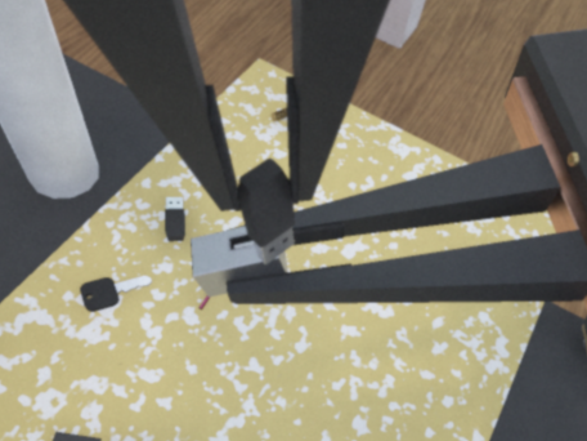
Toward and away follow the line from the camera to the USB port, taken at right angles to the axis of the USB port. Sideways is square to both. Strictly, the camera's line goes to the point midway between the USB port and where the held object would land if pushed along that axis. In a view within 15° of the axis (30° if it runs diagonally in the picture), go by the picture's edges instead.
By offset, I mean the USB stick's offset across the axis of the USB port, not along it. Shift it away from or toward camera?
Away
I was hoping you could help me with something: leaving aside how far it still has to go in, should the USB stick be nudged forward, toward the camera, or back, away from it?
back
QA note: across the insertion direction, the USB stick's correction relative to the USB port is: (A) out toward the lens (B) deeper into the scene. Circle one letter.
B
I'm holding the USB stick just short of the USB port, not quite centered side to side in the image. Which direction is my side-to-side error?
Rightward.
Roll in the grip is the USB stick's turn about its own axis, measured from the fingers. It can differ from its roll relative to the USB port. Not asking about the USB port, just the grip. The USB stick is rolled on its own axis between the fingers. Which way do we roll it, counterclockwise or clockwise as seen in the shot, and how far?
Clockwise, 31°
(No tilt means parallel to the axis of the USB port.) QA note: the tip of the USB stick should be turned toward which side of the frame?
Right
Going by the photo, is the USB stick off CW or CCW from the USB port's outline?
It's off 31° CCW.
